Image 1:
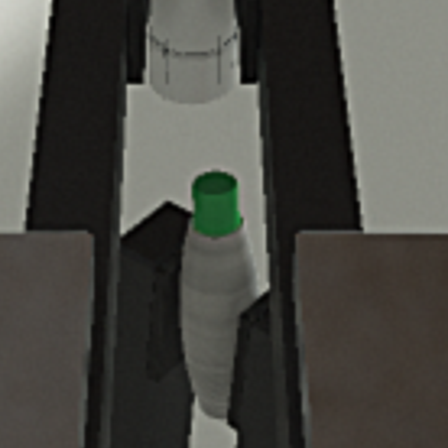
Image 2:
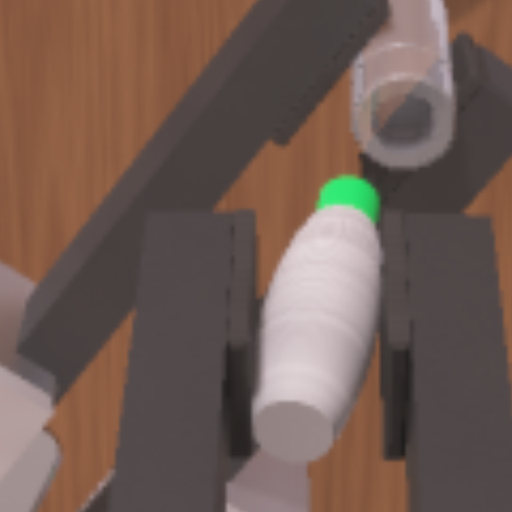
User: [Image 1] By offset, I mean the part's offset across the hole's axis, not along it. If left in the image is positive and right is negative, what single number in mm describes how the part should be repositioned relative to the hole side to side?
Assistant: +2.5 mm
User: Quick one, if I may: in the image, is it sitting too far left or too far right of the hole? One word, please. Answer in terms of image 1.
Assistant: right
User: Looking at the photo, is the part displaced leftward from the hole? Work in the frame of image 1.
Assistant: No
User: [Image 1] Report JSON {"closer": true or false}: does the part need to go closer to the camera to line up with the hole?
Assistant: {"closer": false}
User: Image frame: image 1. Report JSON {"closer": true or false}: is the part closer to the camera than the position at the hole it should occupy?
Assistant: {"closer": true}
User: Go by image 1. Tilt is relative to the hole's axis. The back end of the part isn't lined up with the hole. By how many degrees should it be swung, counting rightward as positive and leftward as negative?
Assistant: -3°
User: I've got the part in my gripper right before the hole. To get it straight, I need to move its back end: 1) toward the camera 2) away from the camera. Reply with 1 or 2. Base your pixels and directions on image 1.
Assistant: 2
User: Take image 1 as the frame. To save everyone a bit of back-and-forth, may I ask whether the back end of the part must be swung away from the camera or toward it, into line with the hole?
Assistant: Away
